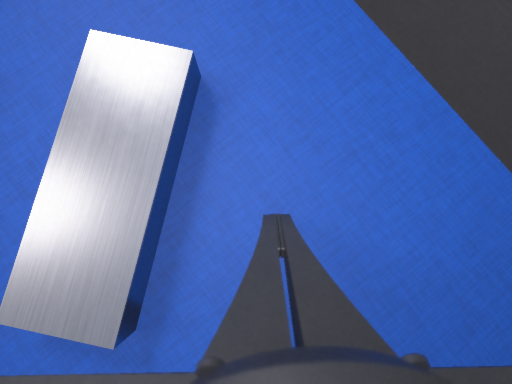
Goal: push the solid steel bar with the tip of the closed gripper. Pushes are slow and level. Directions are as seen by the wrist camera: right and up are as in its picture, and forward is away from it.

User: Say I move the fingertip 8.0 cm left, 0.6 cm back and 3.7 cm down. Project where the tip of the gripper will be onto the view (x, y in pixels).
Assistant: (69, 314)

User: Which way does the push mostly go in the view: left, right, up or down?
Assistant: left

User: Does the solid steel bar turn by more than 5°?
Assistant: Yes
